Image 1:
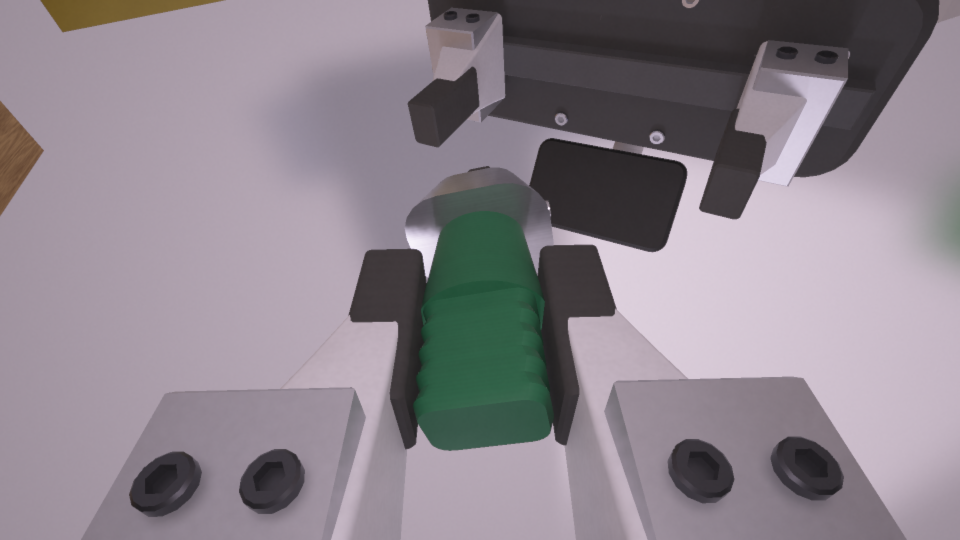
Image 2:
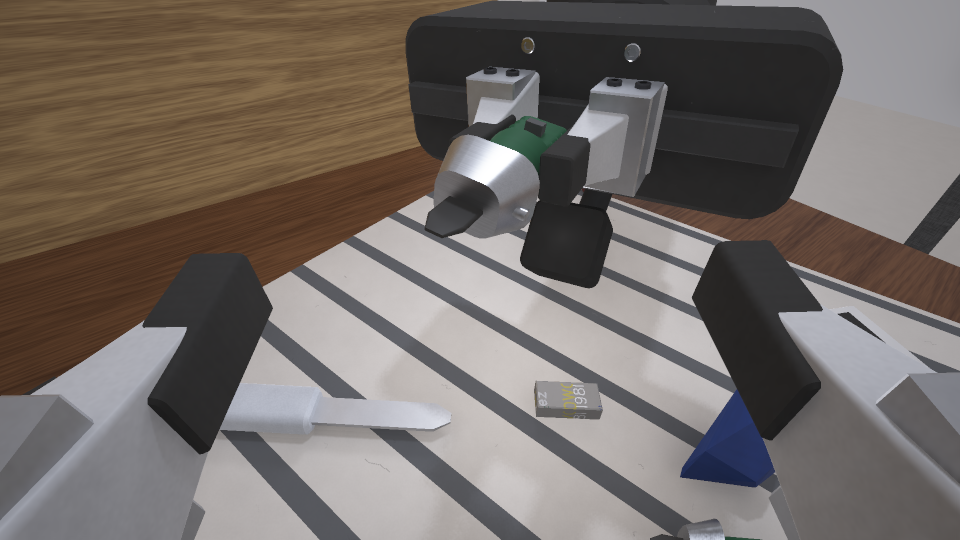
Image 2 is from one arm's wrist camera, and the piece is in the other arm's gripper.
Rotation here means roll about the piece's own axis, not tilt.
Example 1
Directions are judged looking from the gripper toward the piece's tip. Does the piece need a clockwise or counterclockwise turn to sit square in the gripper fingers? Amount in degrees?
11° clockwise
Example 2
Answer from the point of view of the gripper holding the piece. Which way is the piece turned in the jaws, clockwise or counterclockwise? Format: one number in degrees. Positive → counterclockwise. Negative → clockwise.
11
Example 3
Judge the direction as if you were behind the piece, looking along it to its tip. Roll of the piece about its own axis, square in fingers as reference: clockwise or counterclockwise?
Counterclockwise
